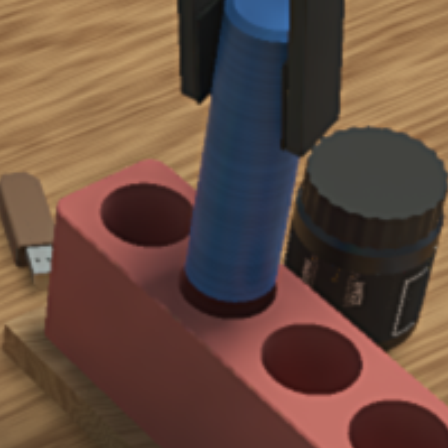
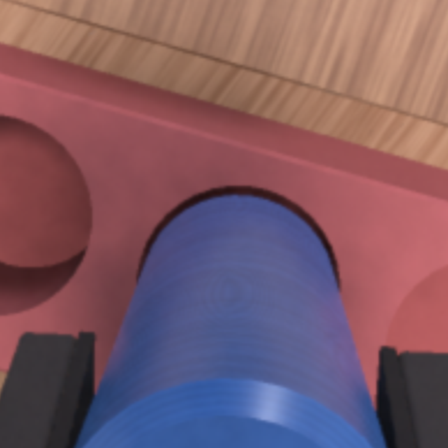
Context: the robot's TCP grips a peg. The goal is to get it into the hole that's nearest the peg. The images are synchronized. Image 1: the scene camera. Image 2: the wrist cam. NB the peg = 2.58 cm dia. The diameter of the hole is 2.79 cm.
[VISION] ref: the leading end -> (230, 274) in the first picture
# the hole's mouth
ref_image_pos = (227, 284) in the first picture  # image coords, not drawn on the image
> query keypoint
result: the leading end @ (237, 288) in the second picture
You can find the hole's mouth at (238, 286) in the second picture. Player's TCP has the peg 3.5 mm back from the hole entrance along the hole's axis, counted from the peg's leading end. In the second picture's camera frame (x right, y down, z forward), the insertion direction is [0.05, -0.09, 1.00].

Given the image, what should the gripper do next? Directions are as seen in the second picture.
It's lined up and straight, so guide it straight in.
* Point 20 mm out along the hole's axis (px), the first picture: (236, 232)
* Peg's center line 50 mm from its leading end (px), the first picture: (253, 136)
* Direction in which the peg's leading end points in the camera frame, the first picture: [-0.03, 0.68, 0.73]
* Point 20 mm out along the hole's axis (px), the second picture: (236, 320)
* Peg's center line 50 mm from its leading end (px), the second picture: (234, 393)
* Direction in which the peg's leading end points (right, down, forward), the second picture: [0.05, -0.09, 1.00]
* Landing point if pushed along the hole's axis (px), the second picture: (238, 283)
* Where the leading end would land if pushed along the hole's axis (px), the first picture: (228, 284)
